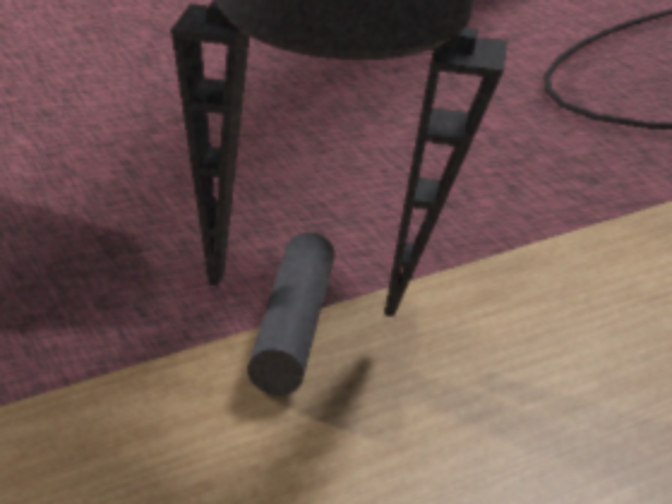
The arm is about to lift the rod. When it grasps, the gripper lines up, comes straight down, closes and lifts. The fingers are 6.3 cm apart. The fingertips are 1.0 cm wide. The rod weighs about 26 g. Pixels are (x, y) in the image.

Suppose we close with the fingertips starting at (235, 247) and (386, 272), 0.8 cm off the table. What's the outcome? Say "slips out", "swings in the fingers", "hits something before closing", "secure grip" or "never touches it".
secure grip
